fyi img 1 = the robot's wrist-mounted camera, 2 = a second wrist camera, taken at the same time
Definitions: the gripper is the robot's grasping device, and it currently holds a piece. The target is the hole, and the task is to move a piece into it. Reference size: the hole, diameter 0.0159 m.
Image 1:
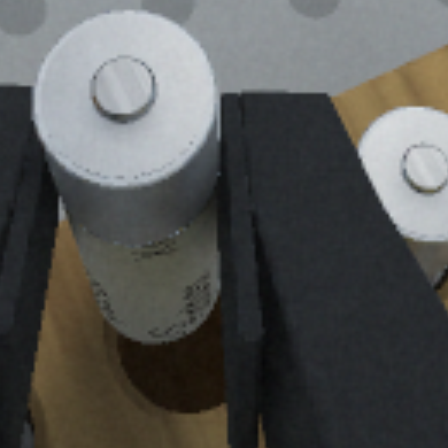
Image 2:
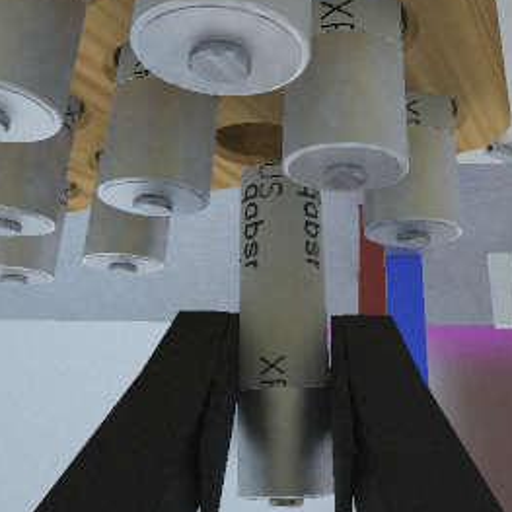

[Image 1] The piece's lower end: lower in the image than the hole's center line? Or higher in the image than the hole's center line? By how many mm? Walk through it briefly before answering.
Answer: Tip at (156, 273), hole at (188, 329)
Gap along the axis ≈ 3.4 mm
Pushed straight in, it lands at (156, 281)
Its miss has a component of 47.6 px up in the image
Scale that way ≈ 9.68 px/mm
Offset = 47.6 / 9.68 = 4.9 mm
Answer: higher, 4.9 mm
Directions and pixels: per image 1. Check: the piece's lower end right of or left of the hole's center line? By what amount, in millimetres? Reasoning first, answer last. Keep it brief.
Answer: Tip at (156, 273), hole at (188, 329)
Gap along the axis ≈ 3.4 mm
Pushed straight in, it lands at (156, 281)
Its miss has a component of 31.6 px left
Scale that way ≈ 8.97 px/mm
Offset = 31.6 / 8.97 = 3.5 mm
Answer: left, 3.5 mm
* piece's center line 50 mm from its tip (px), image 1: (124, 92)
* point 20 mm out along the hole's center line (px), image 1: (193, 280)
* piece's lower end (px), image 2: (280, 175)
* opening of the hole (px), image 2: (259, 146)
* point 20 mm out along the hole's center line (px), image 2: (253, 259)
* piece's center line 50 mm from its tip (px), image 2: (286, 496)
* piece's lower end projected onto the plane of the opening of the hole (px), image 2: (281, 157)
